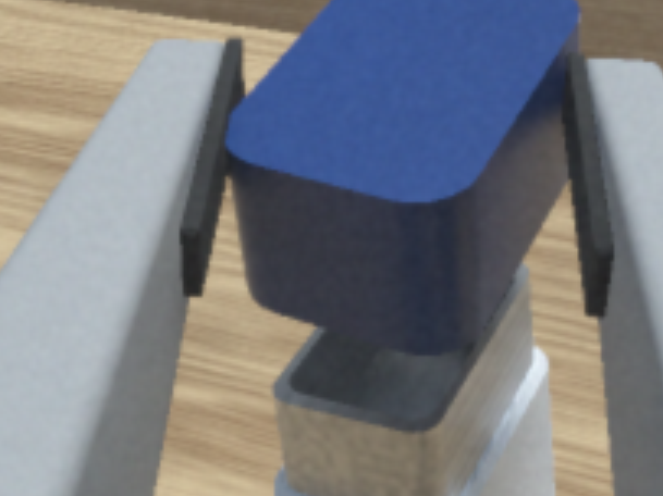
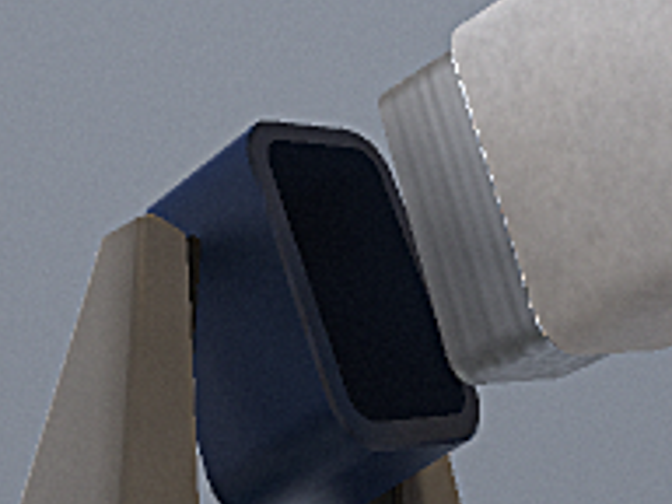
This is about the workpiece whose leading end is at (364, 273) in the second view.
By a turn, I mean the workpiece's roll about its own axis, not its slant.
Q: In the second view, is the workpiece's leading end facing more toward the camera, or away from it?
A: Toward
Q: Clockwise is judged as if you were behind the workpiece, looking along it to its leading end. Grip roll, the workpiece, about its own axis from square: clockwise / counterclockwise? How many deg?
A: 23° clockwise
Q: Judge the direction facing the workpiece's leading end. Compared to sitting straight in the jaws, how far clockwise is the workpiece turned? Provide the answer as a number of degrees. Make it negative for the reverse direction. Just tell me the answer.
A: -23
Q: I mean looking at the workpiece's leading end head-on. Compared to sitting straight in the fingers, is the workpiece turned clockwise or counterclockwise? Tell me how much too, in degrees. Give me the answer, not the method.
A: 23° counterclockwise
